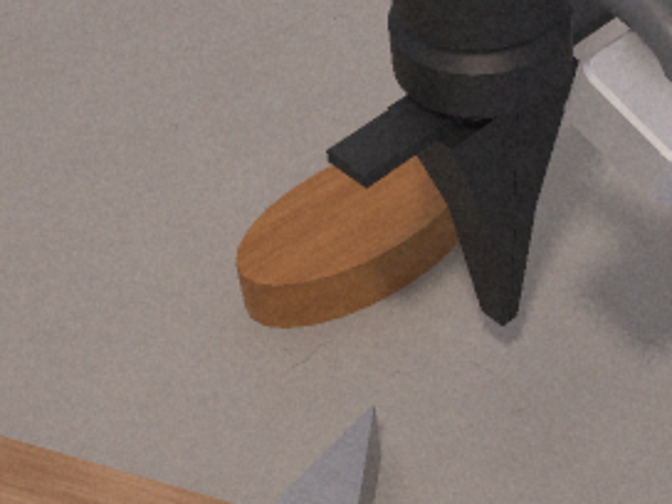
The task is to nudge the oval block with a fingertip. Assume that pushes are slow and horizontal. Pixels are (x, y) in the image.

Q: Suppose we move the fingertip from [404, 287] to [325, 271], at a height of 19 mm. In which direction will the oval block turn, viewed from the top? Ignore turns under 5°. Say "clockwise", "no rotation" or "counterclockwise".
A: clockwise
